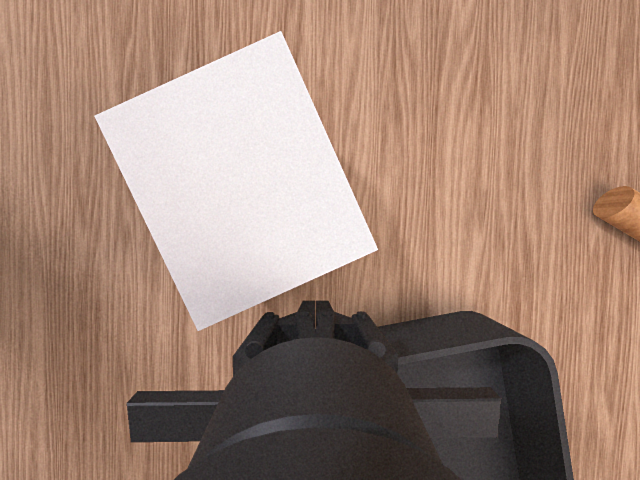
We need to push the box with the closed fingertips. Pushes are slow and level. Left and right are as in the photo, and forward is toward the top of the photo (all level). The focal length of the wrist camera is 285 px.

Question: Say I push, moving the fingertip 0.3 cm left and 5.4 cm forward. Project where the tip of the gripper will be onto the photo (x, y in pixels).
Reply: (309, 216)

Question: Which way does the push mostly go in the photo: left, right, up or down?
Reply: up

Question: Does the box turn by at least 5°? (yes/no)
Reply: yes
